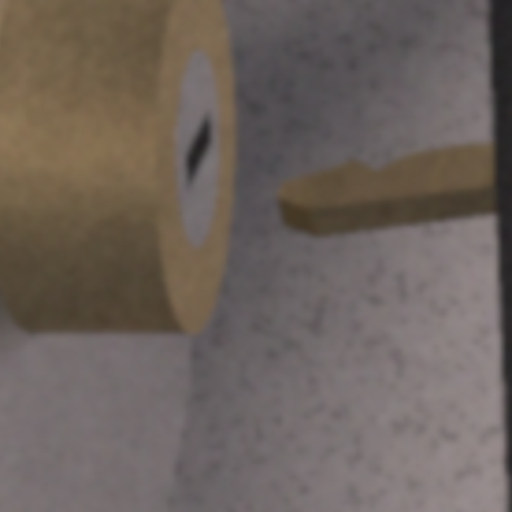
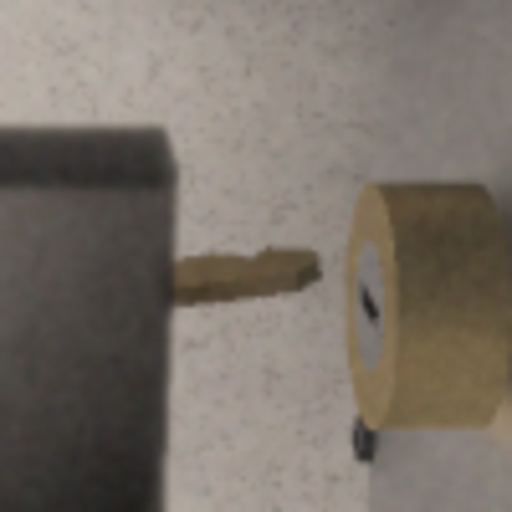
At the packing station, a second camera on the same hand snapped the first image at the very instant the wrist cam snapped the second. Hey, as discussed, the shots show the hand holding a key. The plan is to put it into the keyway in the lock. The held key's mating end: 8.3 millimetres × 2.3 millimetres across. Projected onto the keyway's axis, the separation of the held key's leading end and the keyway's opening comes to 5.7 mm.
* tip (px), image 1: [282, 204]
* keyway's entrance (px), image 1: [198, 148]
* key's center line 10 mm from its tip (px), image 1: [417, 186]
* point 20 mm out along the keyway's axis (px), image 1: [475, 148]
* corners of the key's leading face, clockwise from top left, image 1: [281, 182], [288, 211], [282, 225], [276, 197]
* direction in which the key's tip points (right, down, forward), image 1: [-0.99, 0.13, 0.05]
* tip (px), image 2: [319, 264]
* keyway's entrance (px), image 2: [369, 305]
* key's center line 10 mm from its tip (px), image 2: [226, 275]
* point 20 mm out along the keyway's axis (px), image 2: [184, 305]
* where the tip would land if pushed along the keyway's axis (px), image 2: [371, 264]
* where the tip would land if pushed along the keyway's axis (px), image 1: [204, 204]
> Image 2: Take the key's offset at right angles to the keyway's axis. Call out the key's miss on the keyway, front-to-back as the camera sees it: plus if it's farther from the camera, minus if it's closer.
-1 mm
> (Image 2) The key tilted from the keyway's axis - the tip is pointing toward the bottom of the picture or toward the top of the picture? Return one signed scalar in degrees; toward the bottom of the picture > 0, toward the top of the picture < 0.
-7
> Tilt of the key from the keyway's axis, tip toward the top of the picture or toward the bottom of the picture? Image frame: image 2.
up
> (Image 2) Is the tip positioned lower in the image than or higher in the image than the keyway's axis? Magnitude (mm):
higher, 5 mm
